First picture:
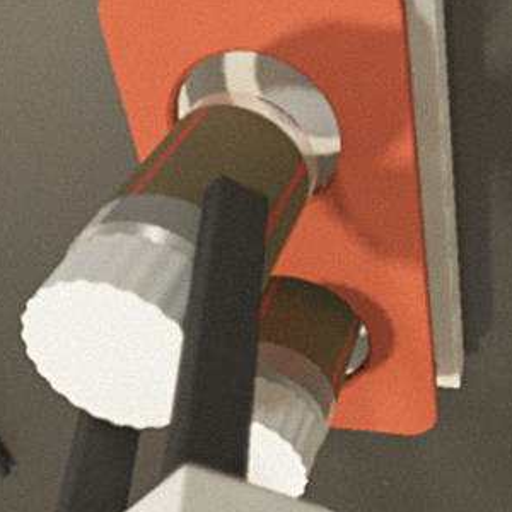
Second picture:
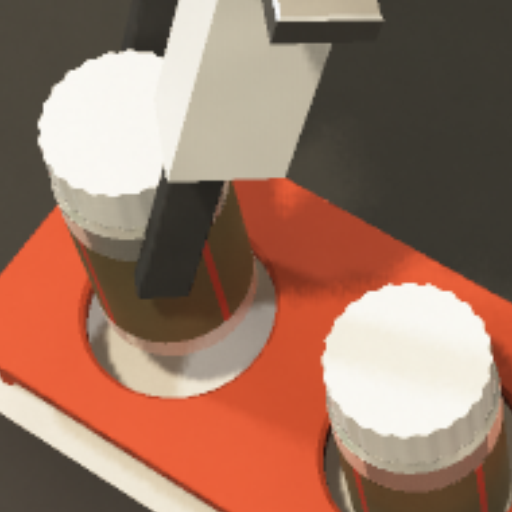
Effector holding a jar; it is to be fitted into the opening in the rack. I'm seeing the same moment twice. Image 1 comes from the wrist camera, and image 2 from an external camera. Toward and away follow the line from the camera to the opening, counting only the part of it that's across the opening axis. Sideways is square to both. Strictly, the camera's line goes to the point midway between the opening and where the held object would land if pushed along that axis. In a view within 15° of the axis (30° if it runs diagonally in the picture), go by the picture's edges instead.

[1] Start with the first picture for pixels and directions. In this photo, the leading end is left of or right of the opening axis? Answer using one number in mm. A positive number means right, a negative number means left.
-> 1

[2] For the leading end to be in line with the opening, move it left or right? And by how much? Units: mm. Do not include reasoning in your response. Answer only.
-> 1 mm left

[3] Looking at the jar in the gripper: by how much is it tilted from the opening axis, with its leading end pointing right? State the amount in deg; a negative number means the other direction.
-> 0.0
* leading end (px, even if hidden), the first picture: [248, 155]
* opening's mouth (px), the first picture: [253, 136]
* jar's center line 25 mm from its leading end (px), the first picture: [205, 220]
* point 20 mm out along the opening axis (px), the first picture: [220, 183]
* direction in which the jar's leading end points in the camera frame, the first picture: [0.24, -0.55, 0.80]
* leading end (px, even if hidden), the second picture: [179, 287]
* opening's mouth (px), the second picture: [178, 306]
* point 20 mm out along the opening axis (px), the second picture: [162, 259]
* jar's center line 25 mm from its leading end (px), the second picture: [158, 226]
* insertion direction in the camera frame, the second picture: [0.14, 0.52, 0.84]
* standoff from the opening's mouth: 7 mm
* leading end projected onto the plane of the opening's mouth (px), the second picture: [185, 303]
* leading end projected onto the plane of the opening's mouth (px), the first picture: [259, 139]

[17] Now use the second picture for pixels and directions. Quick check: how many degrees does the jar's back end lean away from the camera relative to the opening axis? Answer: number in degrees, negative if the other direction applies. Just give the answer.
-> 0.0

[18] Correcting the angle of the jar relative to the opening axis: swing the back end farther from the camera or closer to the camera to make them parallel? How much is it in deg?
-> 0.0°
